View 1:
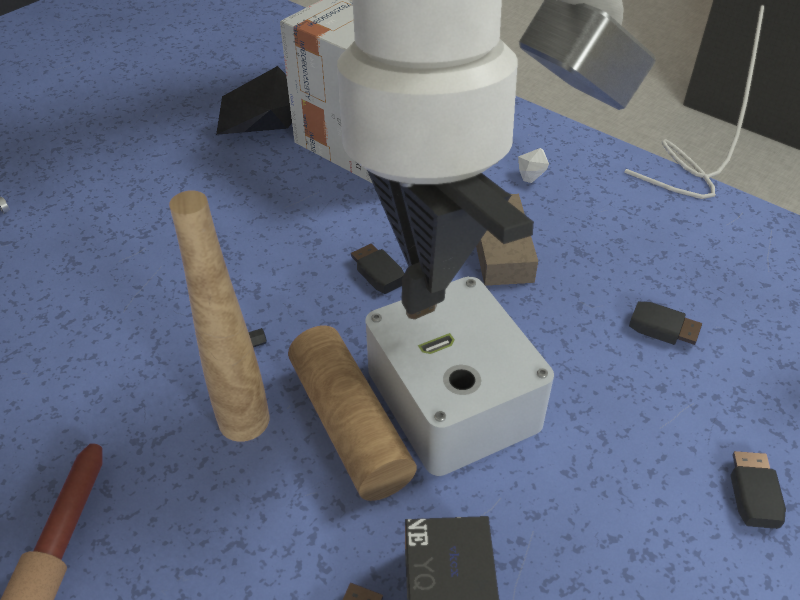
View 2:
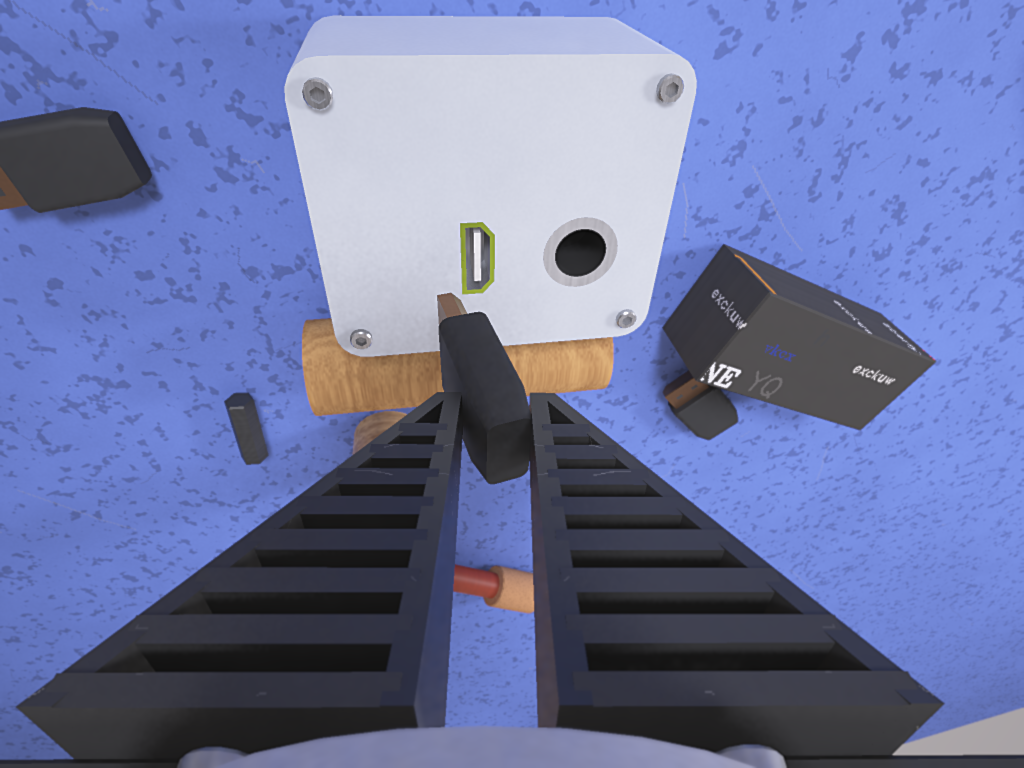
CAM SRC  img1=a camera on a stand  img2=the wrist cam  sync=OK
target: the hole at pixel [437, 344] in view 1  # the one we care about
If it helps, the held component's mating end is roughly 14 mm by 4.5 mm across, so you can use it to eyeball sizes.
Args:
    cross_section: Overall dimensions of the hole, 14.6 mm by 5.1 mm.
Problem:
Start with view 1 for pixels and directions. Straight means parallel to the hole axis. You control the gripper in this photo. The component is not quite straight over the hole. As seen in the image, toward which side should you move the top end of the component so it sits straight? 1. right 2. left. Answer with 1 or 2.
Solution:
2
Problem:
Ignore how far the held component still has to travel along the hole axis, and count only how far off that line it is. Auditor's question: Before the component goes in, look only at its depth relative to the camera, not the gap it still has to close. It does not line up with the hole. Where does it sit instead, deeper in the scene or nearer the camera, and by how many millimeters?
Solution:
Deeper in the scene, 4.6 mm
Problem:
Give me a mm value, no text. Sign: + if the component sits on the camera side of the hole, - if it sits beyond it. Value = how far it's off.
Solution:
-4.6
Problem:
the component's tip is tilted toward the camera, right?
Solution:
no
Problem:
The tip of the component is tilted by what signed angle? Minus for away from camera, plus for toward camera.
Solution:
-11°
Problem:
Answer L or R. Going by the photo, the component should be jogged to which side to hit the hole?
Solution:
R
